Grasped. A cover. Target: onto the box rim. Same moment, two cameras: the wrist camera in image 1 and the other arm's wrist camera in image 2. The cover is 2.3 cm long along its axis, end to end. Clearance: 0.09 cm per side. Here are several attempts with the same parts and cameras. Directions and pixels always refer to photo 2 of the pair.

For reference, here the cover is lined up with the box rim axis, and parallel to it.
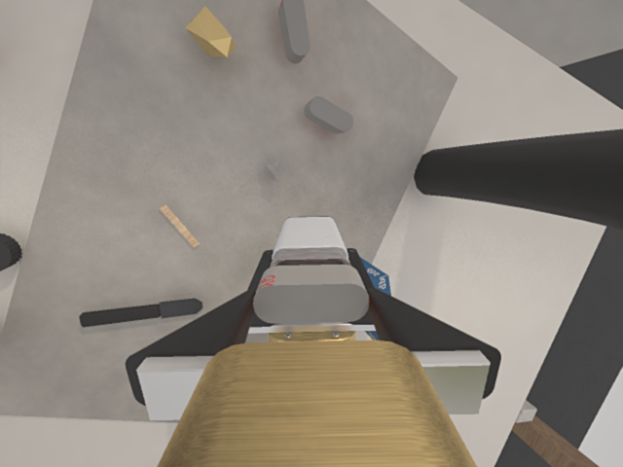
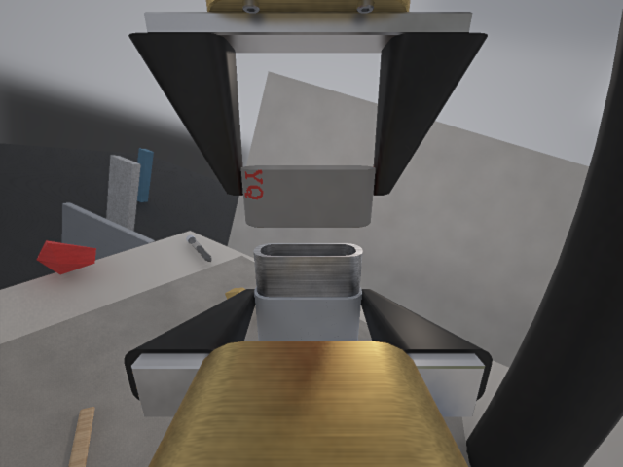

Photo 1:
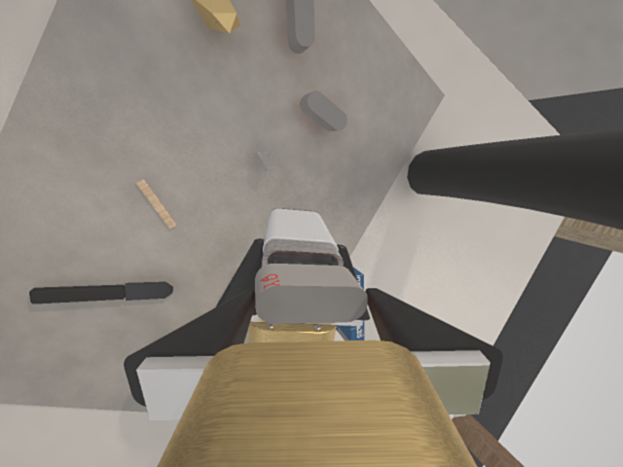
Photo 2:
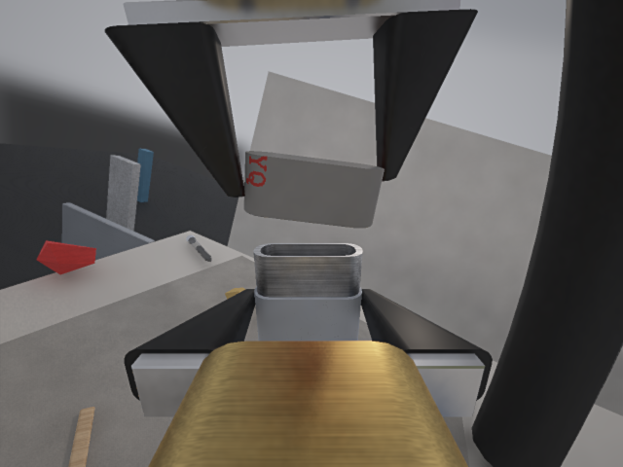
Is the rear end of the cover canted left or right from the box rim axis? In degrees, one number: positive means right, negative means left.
7
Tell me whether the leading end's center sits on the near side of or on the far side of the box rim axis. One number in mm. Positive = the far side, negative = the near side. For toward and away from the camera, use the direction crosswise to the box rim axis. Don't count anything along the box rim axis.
-2.8

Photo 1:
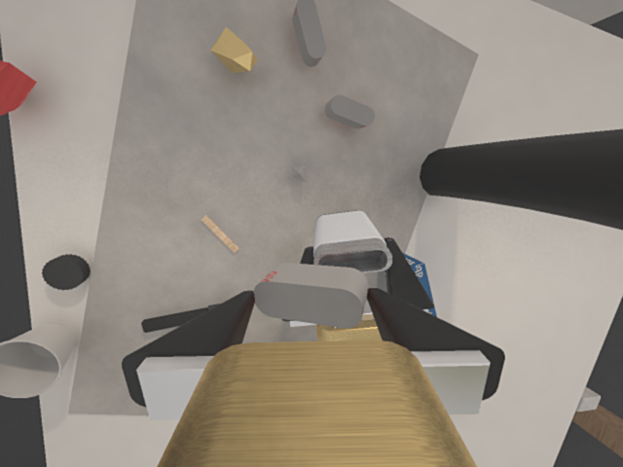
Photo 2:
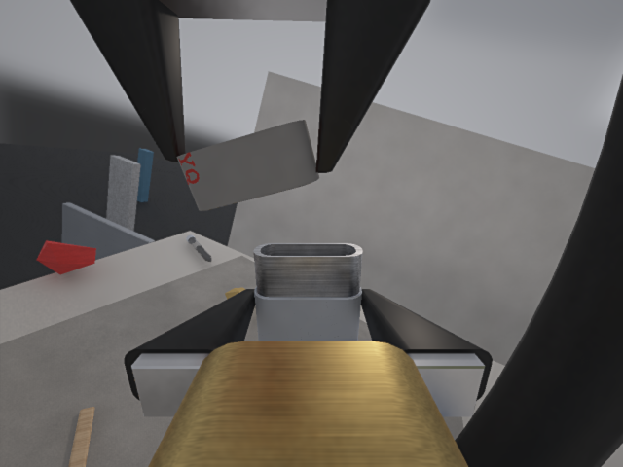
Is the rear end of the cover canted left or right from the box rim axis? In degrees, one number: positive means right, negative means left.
-15
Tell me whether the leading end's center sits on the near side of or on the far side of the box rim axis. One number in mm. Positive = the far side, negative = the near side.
4.0

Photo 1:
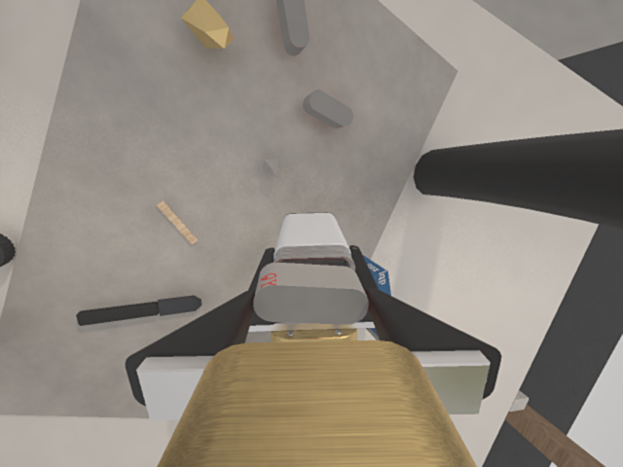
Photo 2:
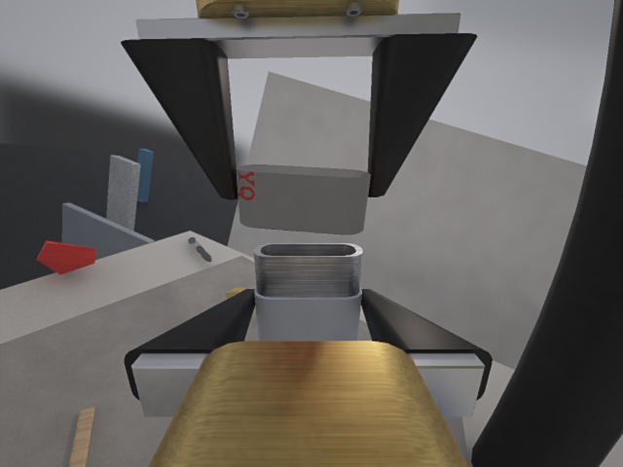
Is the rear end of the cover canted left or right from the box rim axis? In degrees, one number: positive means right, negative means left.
2
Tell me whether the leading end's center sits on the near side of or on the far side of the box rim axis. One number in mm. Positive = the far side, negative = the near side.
-0.2

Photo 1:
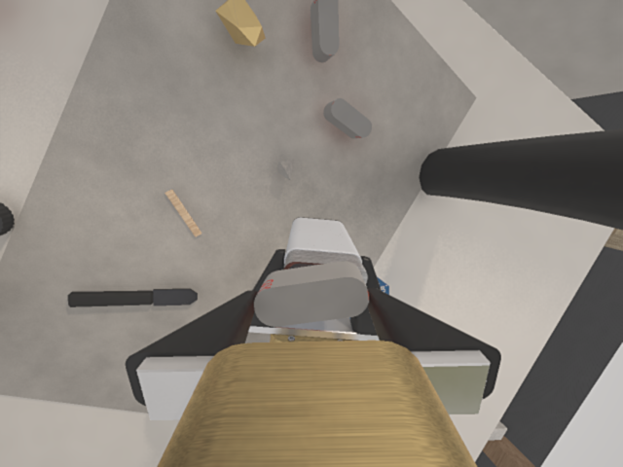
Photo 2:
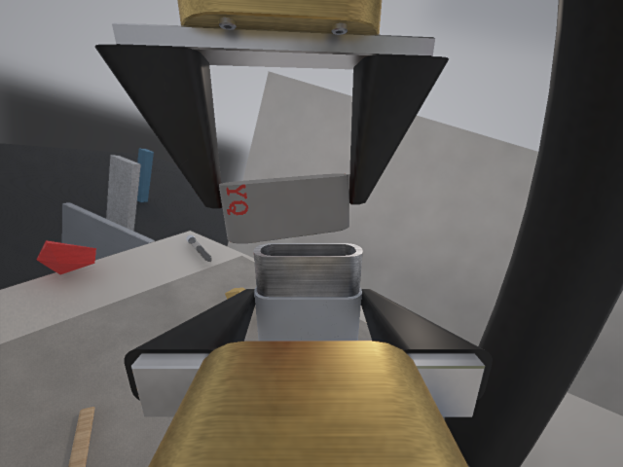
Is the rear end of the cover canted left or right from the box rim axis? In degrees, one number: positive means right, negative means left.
-3
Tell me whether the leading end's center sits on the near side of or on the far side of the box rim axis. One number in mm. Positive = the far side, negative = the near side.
-0.2

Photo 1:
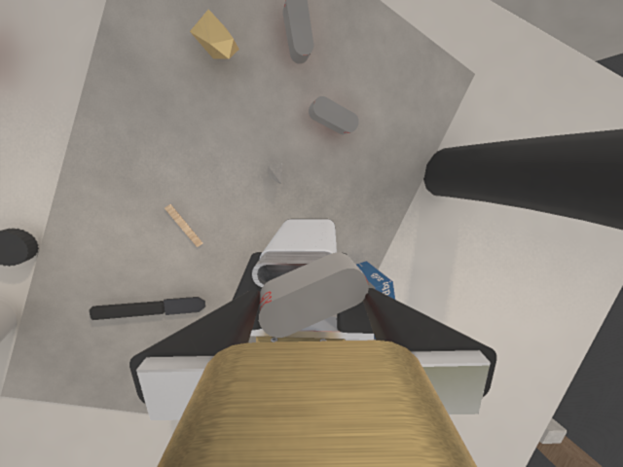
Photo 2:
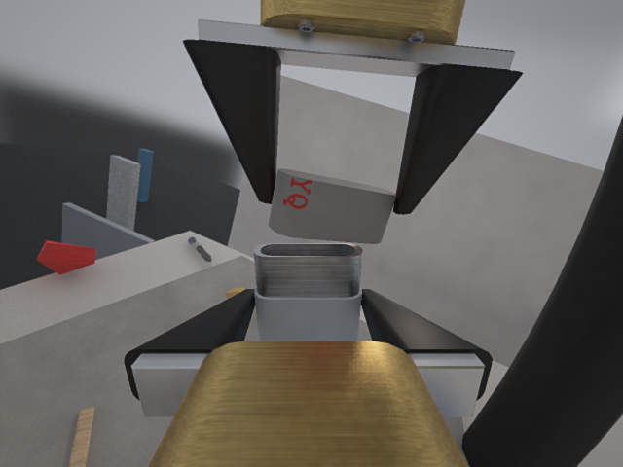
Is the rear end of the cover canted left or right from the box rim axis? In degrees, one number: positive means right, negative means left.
13
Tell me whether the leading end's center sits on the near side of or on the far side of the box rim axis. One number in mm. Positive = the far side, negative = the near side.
0.4
